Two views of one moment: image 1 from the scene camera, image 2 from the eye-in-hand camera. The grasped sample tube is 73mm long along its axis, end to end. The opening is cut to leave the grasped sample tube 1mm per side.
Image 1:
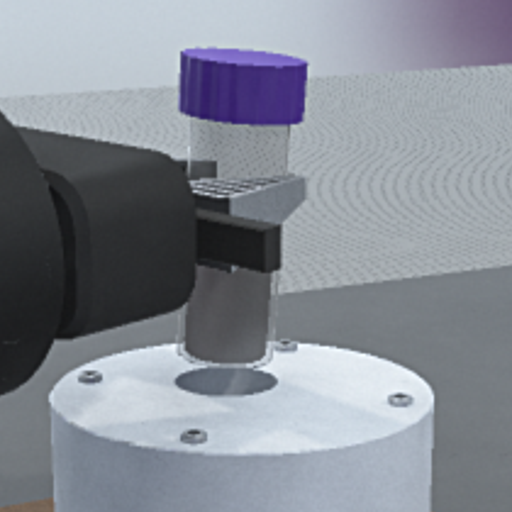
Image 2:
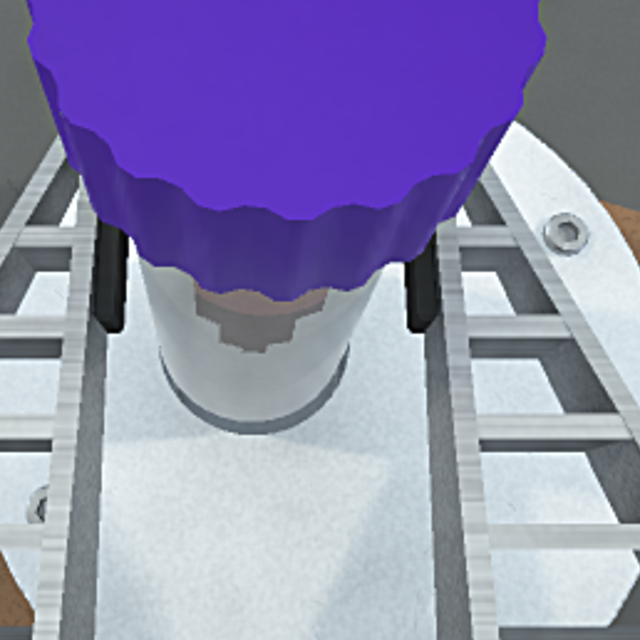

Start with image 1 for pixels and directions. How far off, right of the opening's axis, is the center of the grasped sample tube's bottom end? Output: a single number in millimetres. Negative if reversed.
0
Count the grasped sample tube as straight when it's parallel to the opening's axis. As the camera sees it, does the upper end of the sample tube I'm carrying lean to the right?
Yes
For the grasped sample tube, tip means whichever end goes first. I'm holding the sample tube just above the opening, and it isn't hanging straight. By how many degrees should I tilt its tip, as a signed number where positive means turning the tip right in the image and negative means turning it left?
4.1°
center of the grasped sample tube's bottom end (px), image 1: (224, 357)
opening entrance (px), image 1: (226, 381)
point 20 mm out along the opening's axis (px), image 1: (225, 303)
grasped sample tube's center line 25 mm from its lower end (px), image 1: (231, 258)
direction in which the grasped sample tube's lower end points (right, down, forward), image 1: [-0.09, 0.93, 0.35]
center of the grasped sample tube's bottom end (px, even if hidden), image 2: (251, 329)
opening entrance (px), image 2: (254, 337)
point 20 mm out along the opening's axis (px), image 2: (252, 301)
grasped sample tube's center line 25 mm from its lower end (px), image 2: (258, 264)
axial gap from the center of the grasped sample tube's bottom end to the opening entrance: 6 mm
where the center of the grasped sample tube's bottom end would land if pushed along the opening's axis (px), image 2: (252, 339)
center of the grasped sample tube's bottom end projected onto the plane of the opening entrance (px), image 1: (224, 381)
